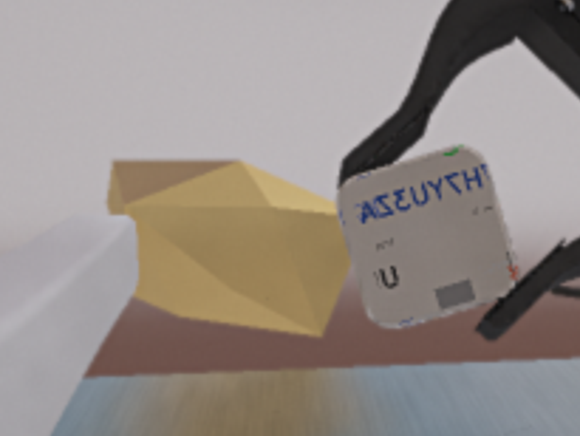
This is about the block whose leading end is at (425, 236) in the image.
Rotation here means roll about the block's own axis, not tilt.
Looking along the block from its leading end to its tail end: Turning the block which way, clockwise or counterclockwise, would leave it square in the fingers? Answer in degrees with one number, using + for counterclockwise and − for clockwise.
28
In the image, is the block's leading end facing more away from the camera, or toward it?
Toward
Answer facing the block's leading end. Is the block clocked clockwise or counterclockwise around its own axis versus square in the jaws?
Clockwise
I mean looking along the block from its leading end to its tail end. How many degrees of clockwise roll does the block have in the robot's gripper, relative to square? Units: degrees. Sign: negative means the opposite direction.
28
